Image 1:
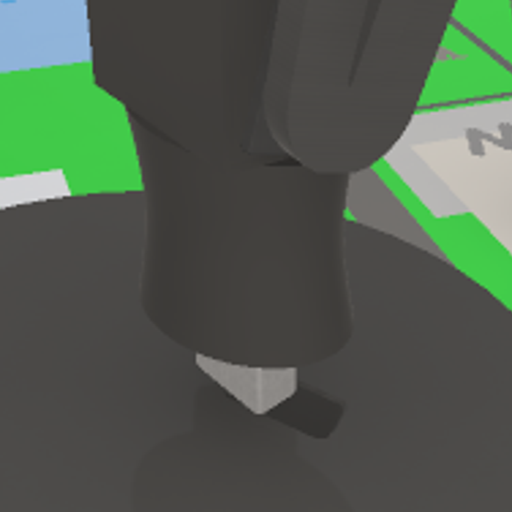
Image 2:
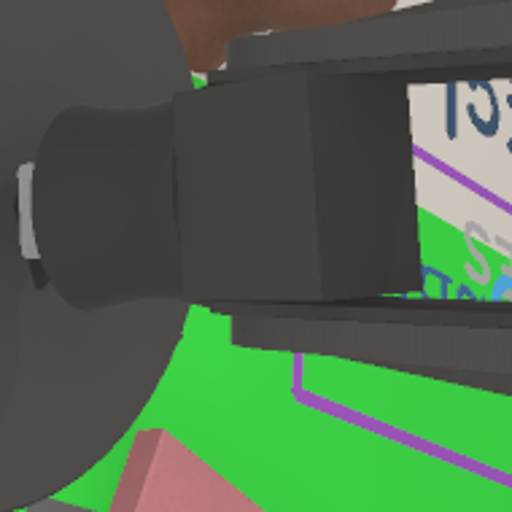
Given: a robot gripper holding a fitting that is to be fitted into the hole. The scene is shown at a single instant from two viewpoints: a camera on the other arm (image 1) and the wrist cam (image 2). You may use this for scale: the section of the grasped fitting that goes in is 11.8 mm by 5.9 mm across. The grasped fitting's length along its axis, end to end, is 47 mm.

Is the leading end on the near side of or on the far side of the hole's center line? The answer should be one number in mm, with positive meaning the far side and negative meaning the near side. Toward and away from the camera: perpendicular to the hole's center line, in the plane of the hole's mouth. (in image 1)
+0.8
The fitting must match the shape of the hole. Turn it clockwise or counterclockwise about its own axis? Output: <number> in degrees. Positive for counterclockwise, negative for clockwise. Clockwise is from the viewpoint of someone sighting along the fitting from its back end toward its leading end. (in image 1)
+20
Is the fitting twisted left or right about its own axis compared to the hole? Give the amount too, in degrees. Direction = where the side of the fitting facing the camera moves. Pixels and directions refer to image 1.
Left, 20°
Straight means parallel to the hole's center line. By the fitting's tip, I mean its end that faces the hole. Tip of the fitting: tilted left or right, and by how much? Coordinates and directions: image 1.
Right by 3°
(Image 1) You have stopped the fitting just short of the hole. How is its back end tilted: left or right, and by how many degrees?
Left, 3°
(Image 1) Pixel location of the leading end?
(249, 380)
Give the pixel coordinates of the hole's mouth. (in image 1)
(290, 400)
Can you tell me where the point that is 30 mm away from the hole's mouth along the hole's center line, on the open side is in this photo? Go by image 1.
(305, 145)
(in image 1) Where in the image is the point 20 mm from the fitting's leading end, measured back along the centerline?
(244, 211)
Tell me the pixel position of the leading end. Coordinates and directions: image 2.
(36, 211)
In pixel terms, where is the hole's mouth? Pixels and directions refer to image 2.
(43, 237)
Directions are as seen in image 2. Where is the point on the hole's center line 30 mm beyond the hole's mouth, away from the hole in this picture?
(236, 240)
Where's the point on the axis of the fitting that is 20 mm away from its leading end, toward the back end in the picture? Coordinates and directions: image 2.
(156, 202)
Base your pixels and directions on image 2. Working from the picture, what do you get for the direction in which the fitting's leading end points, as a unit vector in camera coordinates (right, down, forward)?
[-0.65, 0.10, 0.75]
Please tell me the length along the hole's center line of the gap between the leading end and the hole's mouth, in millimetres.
1.8 mm
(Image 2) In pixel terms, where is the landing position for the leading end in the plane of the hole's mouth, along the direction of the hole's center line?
(26, 211)
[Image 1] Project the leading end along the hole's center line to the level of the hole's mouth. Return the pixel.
(248, 393)
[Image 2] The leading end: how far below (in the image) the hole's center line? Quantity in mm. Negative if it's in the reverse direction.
-3.3
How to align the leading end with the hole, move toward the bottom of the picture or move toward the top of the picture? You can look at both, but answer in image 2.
Down
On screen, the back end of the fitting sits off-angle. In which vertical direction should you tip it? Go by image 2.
Down
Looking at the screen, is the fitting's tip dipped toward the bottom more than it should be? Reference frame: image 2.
Yes
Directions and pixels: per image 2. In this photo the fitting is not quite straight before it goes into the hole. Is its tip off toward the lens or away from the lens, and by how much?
Away from the lens, 2°
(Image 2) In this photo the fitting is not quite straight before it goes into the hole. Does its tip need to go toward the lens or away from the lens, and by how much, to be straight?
Toward the lens, 2°
